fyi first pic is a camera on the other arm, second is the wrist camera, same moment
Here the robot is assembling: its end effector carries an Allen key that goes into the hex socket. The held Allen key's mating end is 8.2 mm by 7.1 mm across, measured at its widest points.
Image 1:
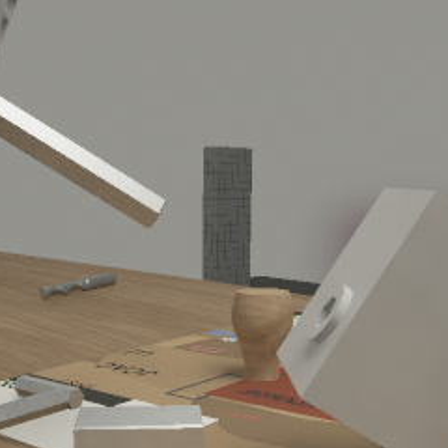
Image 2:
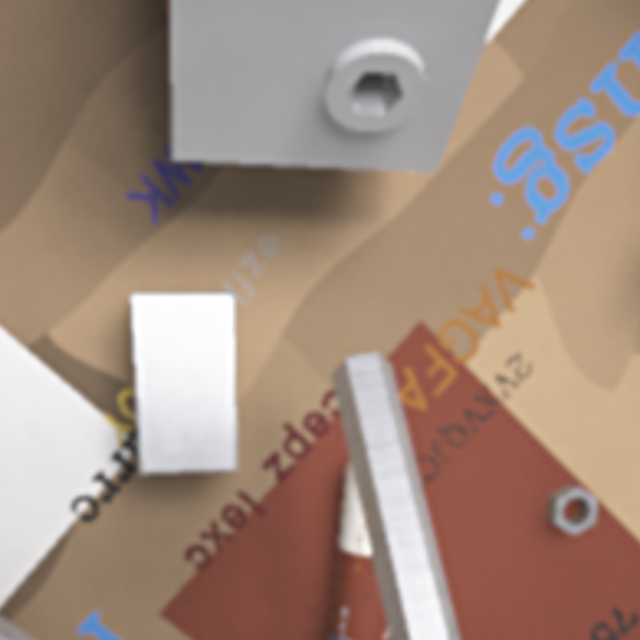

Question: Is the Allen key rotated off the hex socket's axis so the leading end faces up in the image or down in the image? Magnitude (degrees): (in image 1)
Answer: 0.2 degrees up

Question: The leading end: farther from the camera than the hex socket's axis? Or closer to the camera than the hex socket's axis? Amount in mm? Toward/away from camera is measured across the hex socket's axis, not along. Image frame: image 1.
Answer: 5.1 mm farther

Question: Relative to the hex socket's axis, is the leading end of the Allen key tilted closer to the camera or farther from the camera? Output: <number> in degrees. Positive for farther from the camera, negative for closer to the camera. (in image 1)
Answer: +8.1

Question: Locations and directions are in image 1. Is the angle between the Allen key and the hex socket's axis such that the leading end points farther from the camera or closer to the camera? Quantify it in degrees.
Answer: 8.1 degrees farther

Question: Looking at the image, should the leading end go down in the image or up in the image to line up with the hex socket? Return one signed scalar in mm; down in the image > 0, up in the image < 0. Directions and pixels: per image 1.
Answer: -2.0

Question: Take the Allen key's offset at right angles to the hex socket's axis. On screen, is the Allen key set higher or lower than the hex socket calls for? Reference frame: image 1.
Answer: lower
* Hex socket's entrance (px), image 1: [325, 311]
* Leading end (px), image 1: [157, 215]
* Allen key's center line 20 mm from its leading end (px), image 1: [82, 168]
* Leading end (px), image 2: [360, 365]
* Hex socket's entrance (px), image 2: [375, 93]
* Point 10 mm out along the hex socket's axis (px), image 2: [380, 149]
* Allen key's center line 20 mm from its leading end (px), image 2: [392, 503]
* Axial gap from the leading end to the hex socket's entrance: 43.6 mm
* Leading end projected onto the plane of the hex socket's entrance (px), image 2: [339, 104]
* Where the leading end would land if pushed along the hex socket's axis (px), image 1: [316, 316]
